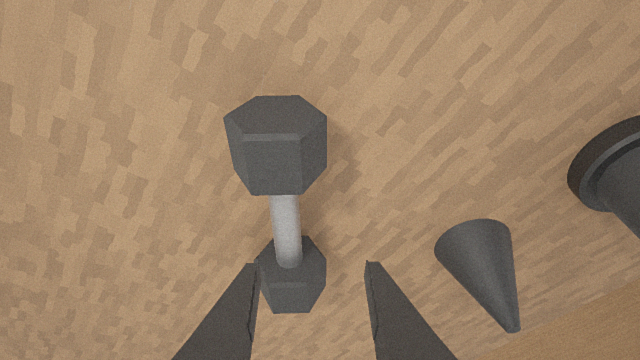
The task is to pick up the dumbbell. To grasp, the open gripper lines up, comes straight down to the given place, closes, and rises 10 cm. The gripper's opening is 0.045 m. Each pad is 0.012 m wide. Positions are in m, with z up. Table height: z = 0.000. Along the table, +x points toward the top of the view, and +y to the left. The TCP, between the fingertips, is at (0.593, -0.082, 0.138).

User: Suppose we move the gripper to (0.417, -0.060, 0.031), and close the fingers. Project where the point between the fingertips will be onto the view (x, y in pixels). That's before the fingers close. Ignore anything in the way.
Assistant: (292, 288)

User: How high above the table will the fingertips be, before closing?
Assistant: 0.031 m

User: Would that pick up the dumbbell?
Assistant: No.

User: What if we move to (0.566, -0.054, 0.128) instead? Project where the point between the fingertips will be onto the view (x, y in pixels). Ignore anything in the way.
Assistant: (257, 287)

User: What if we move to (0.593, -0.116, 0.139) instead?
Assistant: (391, 270)

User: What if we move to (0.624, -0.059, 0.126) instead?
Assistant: (255, 196)

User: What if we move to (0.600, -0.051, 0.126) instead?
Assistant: (242, 238)

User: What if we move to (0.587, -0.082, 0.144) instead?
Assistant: (313, 289)

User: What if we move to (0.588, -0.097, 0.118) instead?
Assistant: (343, 240)

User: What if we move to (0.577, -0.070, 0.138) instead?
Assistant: (287, 289)

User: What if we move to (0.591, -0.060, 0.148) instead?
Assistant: (258, 292)
